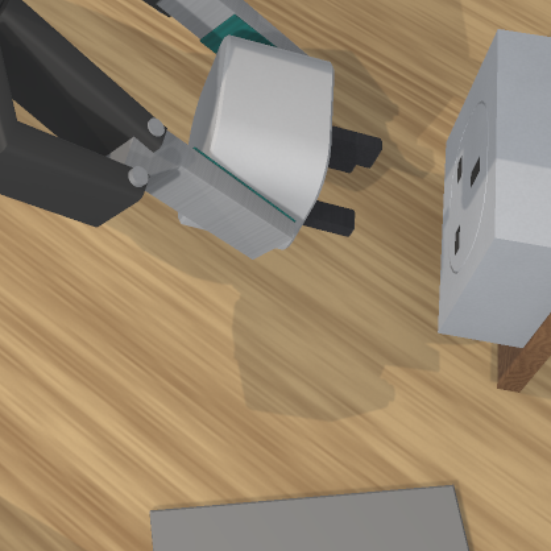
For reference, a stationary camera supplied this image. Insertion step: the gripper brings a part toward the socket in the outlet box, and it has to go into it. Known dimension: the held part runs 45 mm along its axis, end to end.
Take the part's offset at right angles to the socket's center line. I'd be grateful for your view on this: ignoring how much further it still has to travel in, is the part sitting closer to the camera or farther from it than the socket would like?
farther

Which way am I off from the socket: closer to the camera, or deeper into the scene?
Deeper into the scene.

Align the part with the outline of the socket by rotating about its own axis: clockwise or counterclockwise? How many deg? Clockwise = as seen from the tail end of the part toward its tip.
8° clockwise

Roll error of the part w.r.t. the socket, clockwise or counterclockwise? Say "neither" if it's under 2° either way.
counterclockwise

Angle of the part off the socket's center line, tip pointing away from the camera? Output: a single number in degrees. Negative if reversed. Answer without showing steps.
9

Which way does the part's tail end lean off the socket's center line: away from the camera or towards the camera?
towards

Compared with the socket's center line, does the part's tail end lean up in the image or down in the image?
up

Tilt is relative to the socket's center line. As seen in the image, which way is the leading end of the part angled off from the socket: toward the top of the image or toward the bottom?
bottom
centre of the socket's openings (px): (467, 186)
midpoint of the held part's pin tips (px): (366, 171)
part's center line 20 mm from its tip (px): (294, 152)
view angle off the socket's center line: 79°
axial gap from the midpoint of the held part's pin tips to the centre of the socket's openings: 25.9 mm
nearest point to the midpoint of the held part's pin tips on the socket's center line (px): (368, 170)
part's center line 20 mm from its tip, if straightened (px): (291, 158)
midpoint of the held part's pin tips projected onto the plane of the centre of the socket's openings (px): (464, 187)
